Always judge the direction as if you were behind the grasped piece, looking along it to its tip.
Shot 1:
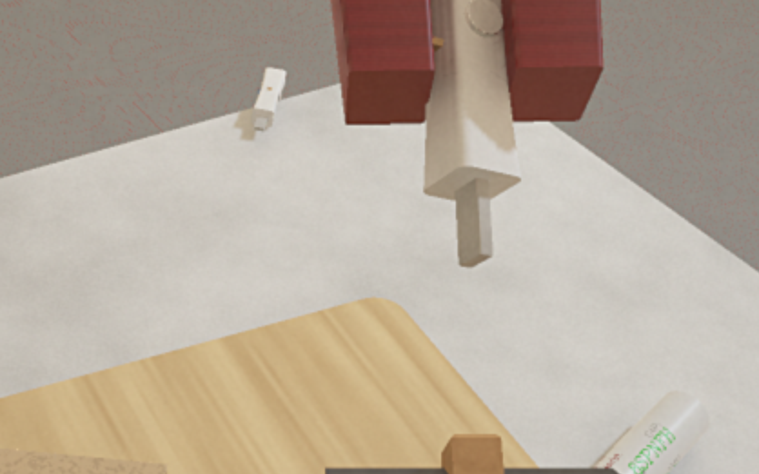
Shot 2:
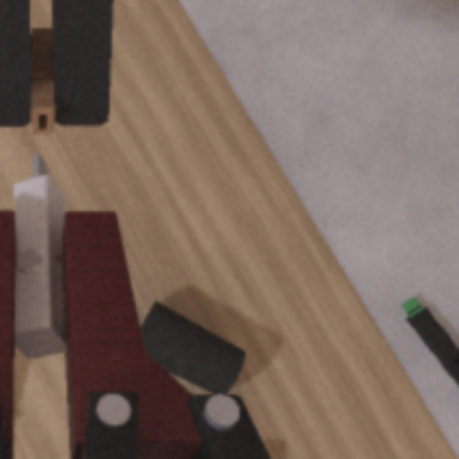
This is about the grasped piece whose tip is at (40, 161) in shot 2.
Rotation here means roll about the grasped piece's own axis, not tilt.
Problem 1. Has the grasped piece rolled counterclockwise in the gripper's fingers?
yes
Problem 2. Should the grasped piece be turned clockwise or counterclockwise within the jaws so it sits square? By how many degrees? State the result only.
clockwise, 27°
